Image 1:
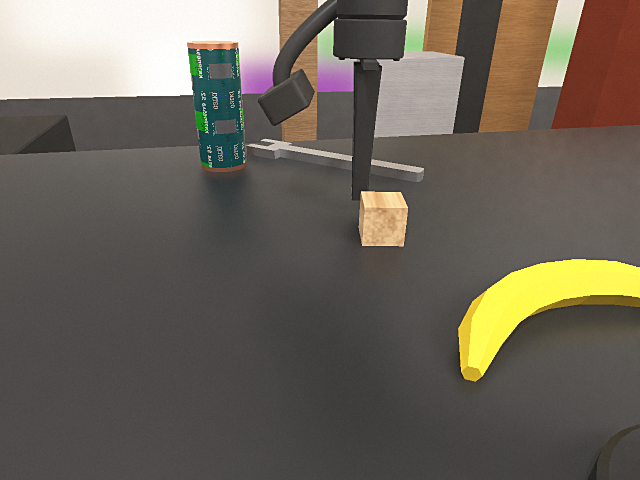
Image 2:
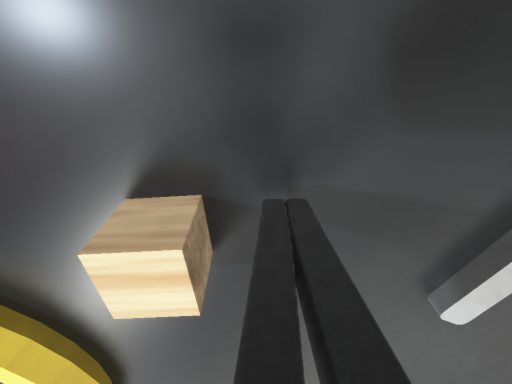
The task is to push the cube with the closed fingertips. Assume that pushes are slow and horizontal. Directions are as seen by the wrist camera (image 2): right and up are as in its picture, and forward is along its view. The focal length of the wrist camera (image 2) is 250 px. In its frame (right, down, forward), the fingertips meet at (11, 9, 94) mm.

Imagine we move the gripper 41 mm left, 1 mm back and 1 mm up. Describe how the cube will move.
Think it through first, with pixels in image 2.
The push goes from (284, 215) to (175, 213).
In image 2, it goes mostly left.
The center of mass is at (160, 253). Projected to the push's height, it's at (161, 249).
The push's line passes above the center of mass.
Pushing left, above the center of mass, turns it counterclockwise.
Answer: It slides, and turns counterclockwise by about 30° (seen from above).

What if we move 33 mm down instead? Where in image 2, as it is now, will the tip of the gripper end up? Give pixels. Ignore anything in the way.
(284, 303)

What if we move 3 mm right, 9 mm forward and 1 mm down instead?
(289, 216)

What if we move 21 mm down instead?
(284, 270)

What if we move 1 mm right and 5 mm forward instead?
(285, 214)
